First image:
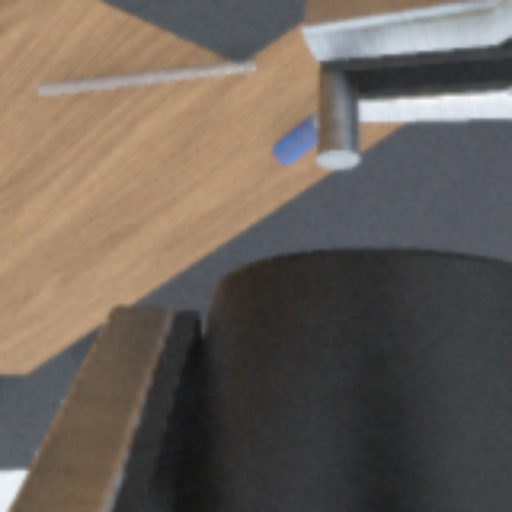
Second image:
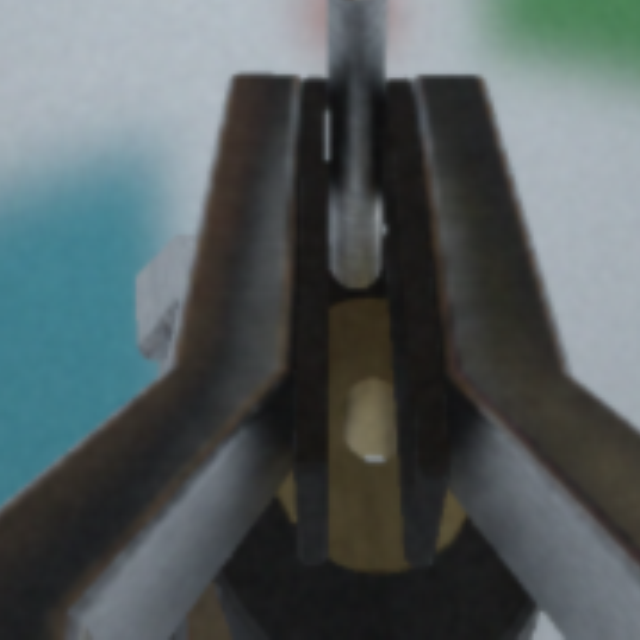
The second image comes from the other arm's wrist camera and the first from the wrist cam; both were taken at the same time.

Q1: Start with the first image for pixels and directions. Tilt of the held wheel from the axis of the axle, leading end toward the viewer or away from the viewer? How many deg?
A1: 2° toward

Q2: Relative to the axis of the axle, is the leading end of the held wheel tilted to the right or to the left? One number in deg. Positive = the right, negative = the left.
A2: 4

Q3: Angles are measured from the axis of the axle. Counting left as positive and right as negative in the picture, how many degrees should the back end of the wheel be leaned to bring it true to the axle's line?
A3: -4°
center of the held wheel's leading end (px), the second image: (373, 418)
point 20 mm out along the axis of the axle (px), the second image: (354, 365)
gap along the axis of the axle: 17.4 mm
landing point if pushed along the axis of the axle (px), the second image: (376, 326)
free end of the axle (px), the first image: (338, 159)
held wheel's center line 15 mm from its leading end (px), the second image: (374, 473)
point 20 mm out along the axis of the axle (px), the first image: (337, 326)
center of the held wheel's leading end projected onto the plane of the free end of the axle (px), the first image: (390, 159)
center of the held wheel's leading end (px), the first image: (396, 300)
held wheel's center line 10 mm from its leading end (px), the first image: (393, 400)
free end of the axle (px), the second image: (355, 261)
